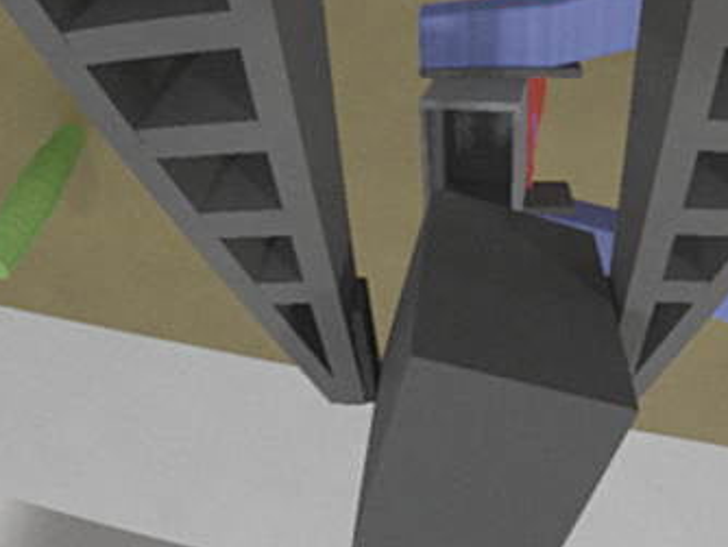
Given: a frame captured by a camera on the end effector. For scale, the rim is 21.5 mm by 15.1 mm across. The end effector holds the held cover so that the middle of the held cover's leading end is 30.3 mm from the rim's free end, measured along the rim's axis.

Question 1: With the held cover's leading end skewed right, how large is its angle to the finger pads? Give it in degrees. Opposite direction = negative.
0

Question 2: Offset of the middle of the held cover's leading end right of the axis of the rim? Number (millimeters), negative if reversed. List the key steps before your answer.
Leading end at (481, 299), rim at (470, 167)
Gap along the axis ≈ 30.3 mm
Pushed straight on, it lands at (505, 194)
Its miss has a component of 41.4 px right
Scale that way ≈ 6.44 px/mm
Offset = 41.4 / 6.44 = 6.4 mm
Answer: 6.4

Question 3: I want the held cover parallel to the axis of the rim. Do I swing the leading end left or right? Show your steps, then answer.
Leading end at (481, 299)
30 mm back along its center line: (481, 470)
If it were straight, that would be at (442, 473)
The difference has a component of 36.3 px right
At about 10.62 px/mm, that's 36.3 / 10.62 = 3.4 mm
Its back end leans asin(3.4 / 30) = 7° that way, so its leading end points left
Answer: right

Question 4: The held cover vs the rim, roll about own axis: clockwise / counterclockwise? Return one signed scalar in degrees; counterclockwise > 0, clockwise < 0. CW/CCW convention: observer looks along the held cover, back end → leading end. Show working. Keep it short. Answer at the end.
Across its leading end, its midline runs from (404, 279) to (556, 319)
Matched to the rim, that would run from (402, 300) to (560, 299)
So it's rolled about 17° clockwise
Answer: -17

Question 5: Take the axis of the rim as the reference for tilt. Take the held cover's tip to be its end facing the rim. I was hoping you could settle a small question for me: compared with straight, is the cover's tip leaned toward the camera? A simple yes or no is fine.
No

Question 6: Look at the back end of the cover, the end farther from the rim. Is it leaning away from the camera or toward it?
Toward it

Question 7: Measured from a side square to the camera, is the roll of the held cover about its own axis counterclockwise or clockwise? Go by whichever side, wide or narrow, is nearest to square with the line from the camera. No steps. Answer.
clockwise

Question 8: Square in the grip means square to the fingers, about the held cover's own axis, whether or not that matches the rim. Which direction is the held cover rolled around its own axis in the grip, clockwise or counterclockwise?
clockwise

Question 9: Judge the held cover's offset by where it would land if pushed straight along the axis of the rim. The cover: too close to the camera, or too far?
Too far

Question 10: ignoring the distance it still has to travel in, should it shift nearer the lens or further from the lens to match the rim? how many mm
nearer the lens, 3.0 mm
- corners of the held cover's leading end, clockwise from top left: (432, 185), (593, 231), (523, 396), (380, 362)
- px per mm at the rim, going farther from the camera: 5.8
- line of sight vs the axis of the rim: 25°
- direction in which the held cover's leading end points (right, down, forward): [-0.01, -0.59, 0.81]
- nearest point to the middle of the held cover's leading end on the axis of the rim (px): (436, 266)
